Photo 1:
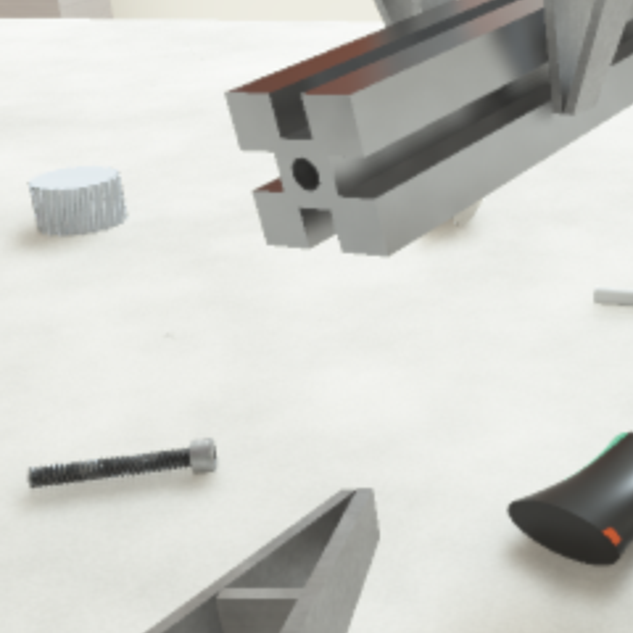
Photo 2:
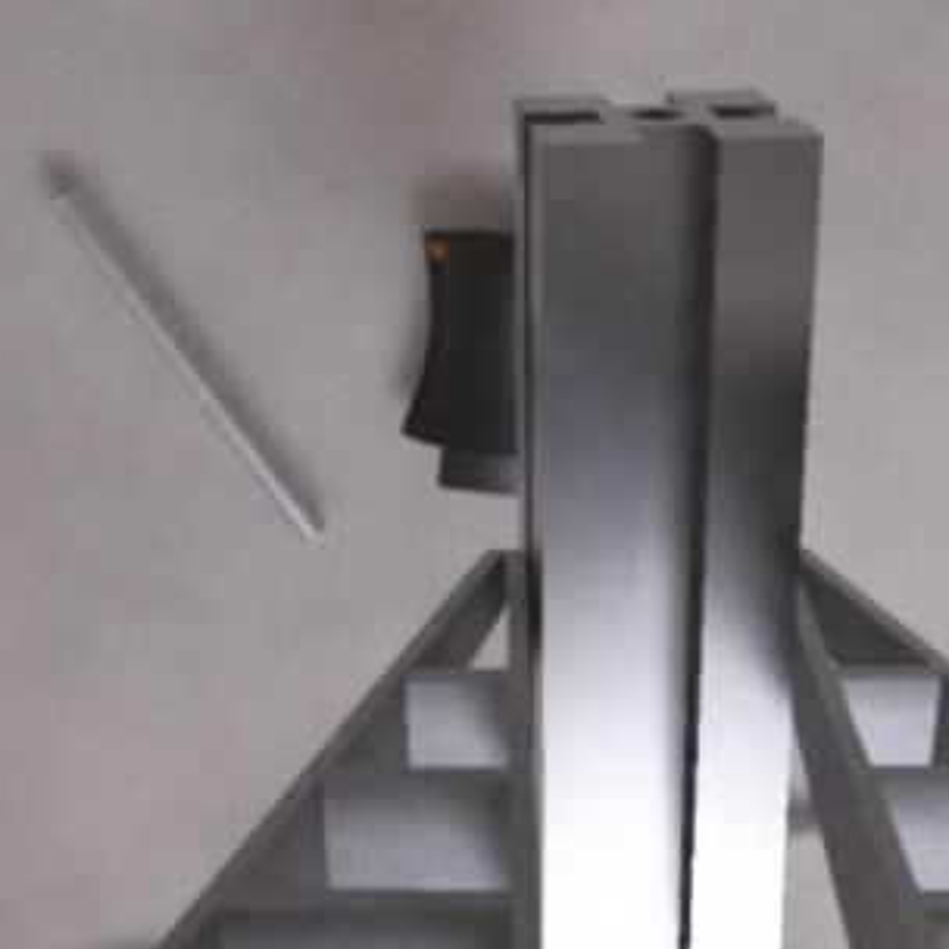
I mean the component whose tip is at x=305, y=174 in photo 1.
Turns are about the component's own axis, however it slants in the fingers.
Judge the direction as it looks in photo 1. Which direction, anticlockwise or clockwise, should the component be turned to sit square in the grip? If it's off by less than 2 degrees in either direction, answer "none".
Clockwise
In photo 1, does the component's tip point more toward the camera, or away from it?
Toward
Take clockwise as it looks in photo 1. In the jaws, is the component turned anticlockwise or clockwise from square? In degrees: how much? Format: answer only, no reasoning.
Anticlockwise, 5 degrees
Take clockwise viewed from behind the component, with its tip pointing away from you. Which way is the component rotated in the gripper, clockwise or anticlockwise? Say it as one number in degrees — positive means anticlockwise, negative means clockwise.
-5
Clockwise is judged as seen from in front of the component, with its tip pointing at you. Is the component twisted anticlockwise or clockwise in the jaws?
Anticlockwise
